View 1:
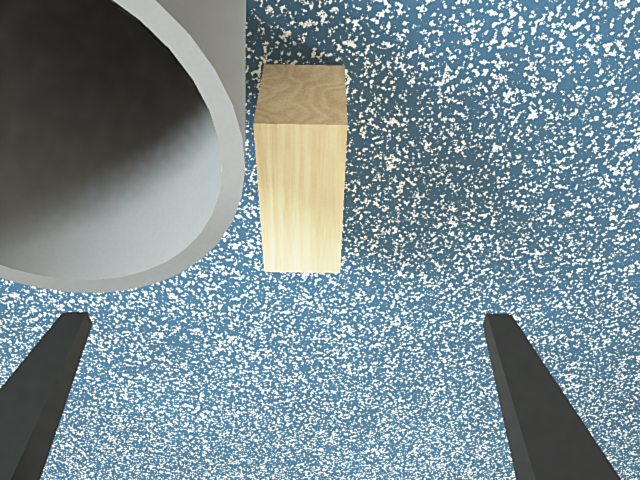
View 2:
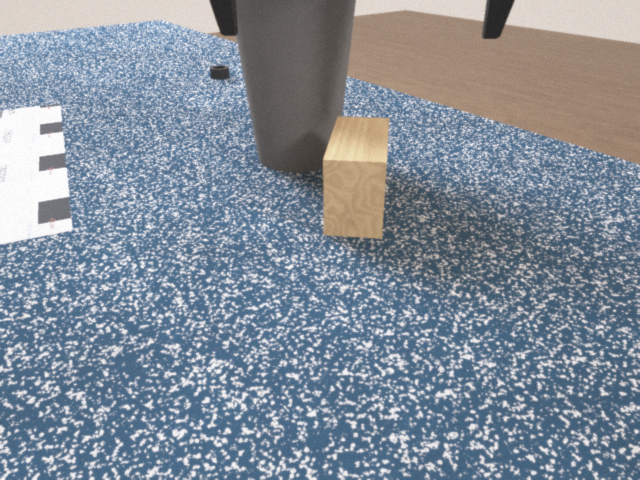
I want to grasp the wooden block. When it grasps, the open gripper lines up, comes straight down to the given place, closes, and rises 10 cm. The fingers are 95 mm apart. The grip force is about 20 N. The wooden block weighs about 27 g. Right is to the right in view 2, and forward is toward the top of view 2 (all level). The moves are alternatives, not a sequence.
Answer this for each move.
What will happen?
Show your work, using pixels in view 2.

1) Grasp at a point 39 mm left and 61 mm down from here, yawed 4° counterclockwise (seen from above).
Open fingertips: (161, 180) and (372, 183)
Their height above the table: 13 mm
Way in: a finger hits the wooden block at (374, 138).
Answer: A finger hits the wooden block on the way in.

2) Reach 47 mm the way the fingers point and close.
Open fingertips: (246, 147) and (465, 155)
Their height above the table: 28 mm
Way in: clear.
The fingers overlap it by 6 mm from their tips.
Width at the pads: 23 mm
Once gripped, the pads press on it head-on.
Weight: about 27 g
Center of mass: (358, 173), 1 mm horizontally from the middle of where it's gripped
The pads can hold that.
Answer: It's held firmly, and lifts cleanly.
